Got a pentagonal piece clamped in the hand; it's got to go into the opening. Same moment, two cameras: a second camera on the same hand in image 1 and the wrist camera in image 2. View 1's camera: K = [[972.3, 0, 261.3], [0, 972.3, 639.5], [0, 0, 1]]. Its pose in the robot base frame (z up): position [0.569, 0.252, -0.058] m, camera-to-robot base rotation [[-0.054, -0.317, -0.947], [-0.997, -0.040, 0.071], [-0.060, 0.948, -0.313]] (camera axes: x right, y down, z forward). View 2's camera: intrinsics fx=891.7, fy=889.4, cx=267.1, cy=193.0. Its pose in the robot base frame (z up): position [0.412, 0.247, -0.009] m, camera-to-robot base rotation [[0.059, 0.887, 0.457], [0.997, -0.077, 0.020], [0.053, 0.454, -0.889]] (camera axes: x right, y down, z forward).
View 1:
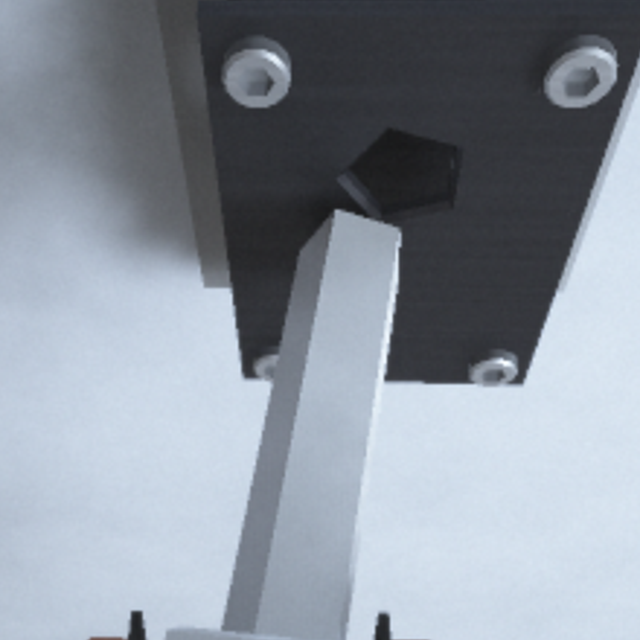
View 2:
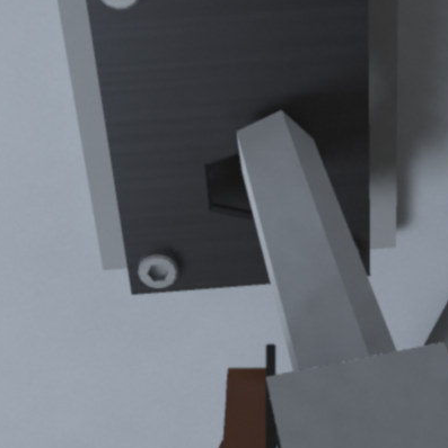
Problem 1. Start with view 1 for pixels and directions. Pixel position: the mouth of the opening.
(403, 179)
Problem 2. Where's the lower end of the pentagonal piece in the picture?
(354, 250)
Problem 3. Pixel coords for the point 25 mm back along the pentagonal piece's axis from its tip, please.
(326, 412)
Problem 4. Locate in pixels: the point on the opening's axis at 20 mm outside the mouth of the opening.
(400, 327)
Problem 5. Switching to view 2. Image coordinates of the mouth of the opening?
(243, 185)
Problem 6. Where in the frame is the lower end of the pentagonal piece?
(272, 145)
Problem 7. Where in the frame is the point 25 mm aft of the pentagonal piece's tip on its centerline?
(301, 237)
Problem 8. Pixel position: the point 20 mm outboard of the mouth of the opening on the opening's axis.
(247, 244)
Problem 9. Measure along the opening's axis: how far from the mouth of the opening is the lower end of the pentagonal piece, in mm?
3.0 mm
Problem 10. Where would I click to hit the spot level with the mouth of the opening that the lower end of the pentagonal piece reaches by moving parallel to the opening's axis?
(271, 137)
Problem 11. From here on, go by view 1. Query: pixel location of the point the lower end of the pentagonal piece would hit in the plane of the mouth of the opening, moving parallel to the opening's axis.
(355, 231)
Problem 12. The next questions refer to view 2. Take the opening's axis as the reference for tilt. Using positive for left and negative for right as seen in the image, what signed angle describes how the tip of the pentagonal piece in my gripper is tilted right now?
6°
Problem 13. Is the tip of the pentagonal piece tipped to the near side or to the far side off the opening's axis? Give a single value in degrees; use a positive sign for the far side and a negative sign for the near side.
-8
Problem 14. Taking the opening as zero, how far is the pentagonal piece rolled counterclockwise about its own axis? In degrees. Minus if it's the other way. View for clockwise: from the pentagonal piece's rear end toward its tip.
4
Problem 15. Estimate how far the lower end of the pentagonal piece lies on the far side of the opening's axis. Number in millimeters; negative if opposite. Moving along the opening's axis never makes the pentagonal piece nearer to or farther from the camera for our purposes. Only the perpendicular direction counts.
-8.2
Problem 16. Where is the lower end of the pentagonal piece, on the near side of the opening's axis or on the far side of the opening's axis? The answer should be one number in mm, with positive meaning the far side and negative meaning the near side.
-8.2
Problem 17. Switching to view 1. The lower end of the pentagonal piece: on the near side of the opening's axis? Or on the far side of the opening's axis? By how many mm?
Far side, 8.1 mm
